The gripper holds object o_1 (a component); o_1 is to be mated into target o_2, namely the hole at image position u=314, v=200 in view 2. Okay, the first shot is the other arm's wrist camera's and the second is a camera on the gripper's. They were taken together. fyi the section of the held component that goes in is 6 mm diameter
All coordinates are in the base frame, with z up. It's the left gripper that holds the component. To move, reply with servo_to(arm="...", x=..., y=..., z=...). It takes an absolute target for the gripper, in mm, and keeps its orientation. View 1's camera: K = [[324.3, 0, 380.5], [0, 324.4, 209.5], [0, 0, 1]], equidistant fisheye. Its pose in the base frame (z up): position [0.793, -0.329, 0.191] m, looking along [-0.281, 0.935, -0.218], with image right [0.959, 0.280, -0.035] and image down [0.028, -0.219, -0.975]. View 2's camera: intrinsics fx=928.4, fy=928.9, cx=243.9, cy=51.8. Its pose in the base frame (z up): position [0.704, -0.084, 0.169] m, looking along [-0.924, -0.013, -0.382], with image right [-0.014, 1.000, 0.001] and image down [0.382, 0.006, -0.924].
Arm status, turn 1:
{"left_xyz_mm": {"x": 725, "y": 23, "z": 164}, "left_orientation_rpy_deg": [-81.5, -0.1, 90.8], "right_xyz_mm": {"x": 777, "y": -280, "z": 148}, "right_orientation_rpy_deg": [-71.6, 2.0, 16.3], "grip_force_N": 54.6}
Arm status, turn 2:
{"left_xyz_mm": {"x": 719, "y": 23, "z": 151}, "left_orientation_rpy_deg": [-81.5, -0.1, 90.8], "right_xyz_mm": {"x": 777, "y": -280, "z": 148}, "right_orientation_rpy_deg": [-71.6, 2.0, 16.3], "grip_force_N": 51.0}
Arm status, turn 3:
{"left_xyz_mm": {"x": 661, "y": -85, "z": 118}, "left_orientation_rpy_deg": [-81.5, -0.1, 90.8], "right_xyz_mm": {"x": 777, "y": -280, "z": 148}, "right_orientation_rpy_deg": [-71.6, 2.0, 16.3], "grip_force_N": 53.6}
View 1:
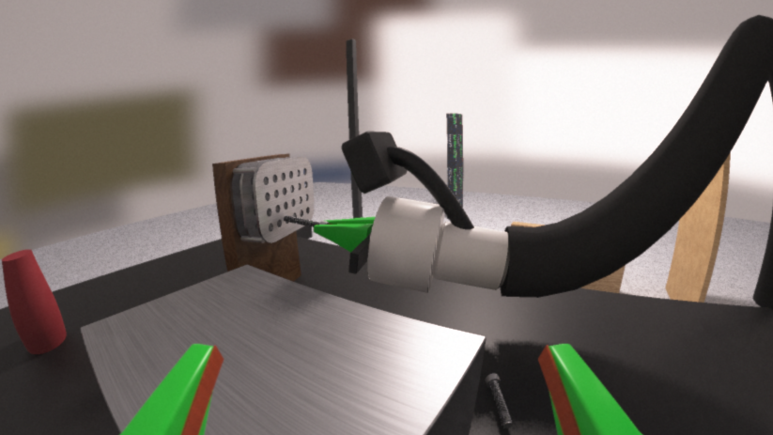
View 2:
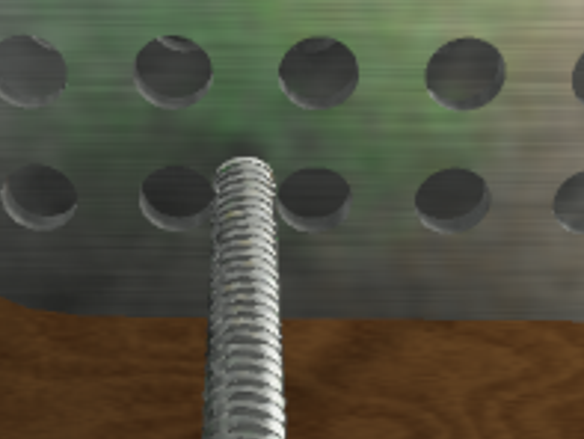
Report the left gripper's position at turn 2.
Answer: {"x": 719, "y": 23, "z": 151}
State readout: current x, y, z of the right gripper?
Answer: {"x": 777, "y": -280, "z": 148}
